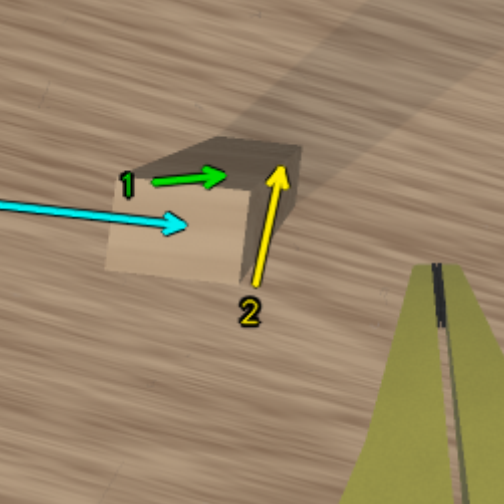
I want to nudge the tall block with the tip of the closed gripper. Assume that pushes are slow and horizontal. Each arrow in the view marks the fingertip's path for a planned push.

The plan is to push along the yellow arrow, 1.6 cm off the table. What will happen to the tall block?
It slides, and turns counterclockwise by about 40° (seen from above).
